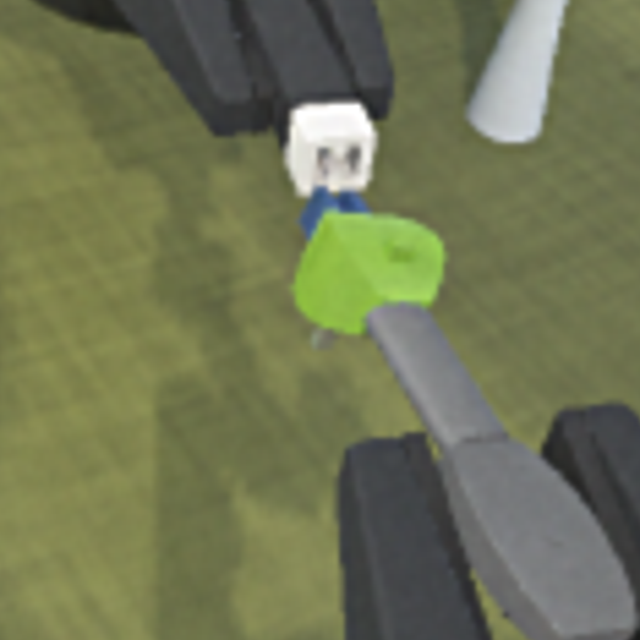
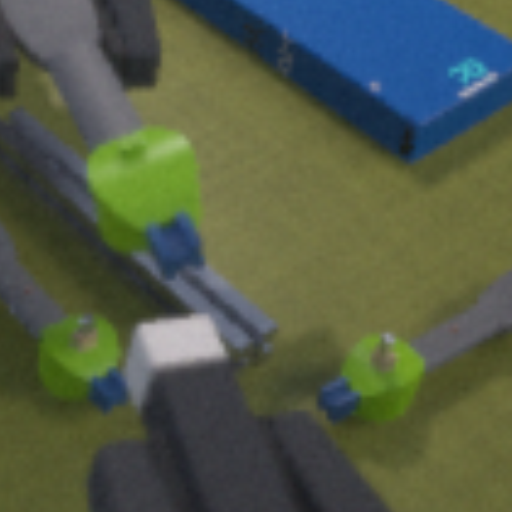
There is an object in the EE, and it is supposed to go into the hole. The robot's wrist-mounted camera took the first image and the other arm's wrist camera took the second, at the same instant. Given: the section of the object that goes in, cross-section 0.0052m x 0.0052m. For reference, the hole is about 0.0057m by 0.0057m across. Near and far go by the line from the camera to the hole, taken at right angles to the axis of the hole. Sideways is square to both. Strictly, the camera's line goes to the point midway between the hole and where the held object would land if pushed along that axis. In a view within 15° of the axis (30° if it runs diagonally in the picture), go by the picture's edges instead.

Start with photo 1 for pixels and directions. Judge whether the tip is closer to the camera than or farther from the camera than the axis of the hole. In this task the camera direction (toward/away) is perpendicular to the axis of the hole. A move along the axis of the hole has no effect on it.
closer
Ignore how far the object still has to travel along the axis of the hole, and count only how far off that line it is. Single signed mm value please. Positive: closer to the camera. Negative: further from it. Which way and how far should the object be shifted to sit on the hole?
-4.7
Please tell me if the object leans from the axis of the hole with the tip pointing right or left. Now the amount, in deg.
left, 6°
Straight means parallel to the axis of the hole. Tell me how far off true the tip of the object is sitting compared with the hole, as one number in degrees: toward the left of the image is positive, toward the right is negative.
6°
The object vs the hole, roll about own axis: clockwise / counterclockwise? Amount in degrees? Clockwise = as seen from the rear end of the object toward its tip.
Can't tell exactly from this view: probably between 43° clockwise and 13° clockwise. A closer look or another angle would help.
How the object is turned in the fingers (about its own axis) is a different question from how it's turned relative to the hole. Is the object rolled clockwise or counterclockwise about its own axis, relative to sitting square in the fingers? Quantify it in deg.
Unclear from this view: probably between 30° clockwise and 0°. I'd look again from closer, or from another side.
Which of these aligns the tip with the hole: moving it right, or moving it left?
right
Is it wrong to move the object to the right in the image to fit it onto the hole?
No
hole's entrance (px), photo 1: [337, 164]
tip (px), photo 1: [325, 203]
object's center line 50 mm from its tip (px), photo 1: [521, 521]
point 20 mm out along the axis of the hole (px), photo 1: [387, 275]
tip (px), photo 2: [183, 262]
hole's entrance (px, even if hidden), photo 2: [166, 346]
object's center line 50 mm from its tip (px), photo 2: [50, 18]
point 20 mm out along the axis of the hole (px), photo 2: [118, 231]
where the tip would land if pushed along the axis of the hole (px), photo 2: [211, 322]
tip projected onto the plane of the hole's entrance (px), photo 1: [302, 149]
